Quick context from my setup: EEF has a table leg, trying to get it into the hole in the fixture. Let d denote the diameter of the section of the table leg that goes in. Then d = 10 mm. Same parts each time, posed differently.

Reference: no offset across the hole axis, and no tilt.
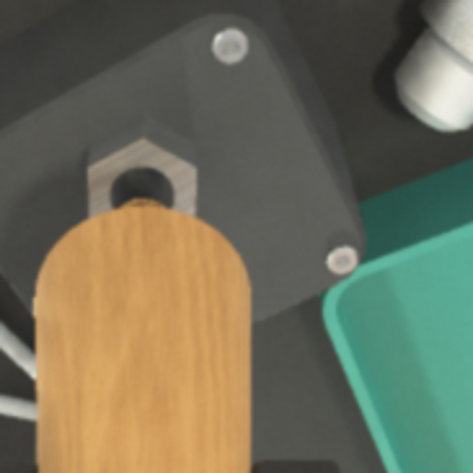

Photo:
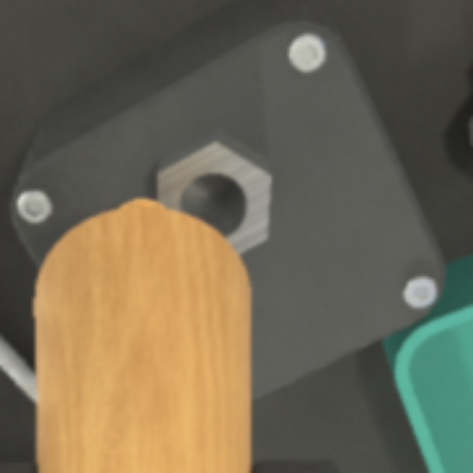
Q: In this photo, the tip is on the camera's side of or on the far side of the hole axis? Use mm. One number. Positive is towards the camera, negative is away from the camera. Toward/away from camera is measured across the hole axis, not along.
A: -3.0
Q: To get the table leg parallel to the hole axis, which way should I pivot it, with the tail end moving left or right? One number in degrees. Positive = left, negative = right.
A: 2
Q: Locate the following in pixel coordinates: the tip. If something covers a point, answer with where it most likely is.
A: [142, 226]
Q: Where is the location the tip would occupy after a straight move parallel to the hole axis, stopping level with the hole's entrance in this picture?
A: [142, 224]

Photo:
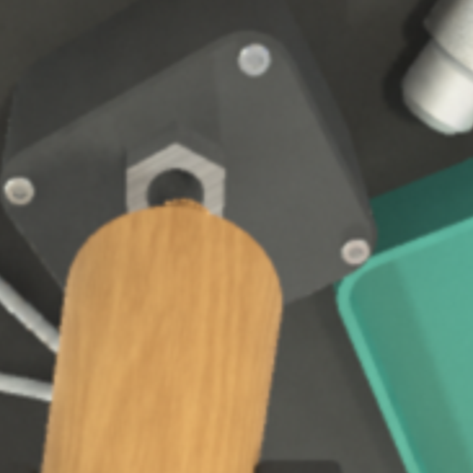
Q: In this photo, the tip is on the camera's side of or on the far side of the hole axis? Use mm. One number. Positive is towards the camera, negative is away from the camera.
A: 10.5
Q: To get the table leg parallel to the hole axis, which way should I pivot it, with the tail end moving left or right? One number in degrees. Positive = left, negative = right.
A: -6
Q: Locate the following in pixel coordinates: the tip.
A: [184, 227]
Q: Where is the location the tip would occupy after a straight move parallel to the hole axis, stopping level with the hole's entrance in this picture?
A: [179, 139]

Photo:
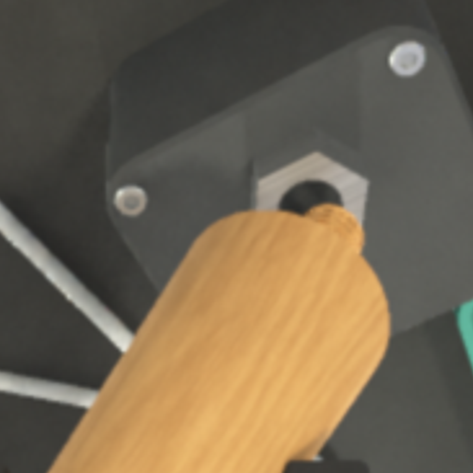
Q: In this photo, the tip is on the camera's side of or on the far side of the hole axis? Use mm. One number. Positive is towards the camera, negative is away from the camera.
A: 2.8
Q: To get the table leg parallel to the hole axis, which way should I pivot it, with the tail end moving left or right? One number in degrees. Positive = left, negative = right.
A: -25
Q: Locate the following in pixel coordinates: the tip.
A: [332, 233]
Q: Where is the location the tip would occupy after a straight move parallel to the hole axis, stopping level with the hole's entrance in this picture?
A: [323, 189]

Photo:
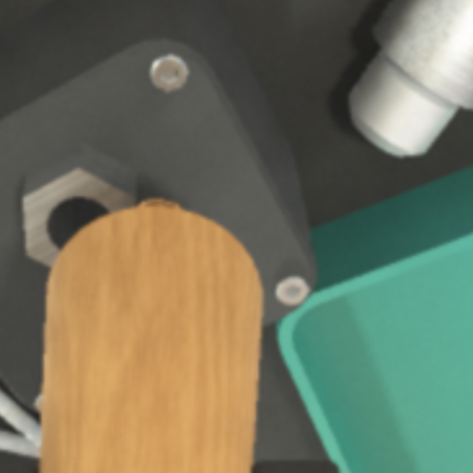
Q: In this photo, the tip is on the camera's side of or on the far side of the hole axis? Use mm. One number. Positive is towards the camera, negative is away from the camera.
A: 0.6
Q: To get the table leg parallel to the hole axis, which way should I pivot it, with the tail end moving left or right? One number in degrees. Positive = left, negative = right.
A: -2
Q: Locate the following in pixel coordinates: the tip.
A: [158, 226]
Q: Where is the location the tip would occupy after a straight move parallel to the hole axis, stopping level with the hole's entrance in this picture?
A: [158, 225]

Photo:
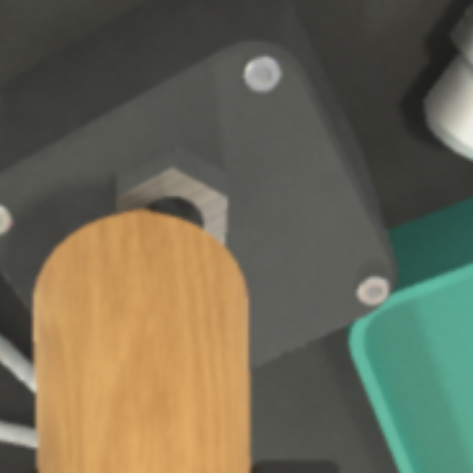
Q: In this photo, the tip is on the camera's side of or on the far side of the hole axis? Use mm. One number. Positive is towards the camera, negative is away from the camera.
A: -0.3
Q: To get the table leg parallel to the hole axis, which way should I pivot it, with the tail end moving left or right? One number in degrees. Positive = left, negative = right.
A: 1
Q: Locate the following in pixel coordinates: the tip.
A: [139, 237]
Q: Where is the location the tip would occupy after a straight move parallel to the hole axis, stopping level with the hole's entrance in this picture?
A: [139, 229]

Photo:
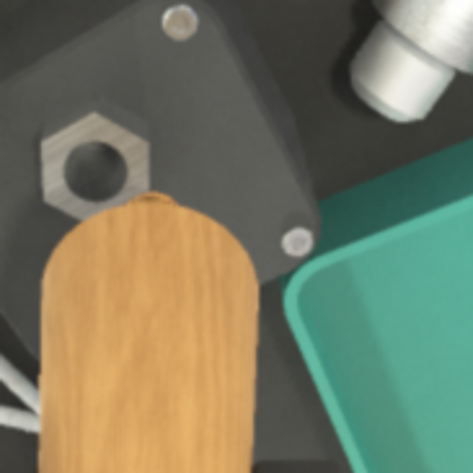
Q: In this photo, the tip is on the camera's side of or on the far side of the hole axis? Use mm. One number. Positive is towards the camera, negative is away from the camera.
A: -1.2
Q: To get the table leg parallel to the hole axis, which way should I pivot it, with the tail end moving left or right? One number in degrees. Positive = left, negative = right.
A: -1
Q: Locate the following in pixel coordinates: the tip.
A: [152, 220]
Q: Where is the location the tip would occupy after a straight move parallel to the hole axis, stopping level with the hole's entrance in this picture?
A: [151, 180]

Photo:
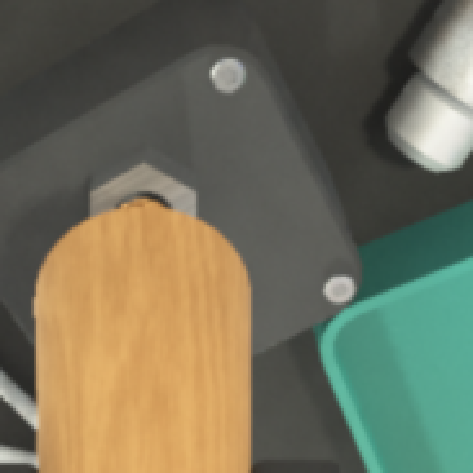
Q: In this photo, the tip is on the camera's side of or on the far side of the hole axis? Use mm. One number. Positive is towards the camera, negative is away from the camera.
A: 4.1
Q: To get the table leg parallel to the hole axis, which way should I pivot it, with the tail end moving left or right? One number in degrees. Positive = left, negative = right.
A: -1
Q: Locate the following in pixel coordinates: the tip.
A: [142, 226]
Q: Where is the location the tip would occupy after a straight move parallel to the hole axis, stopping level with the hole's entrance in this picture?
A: [141, 197]
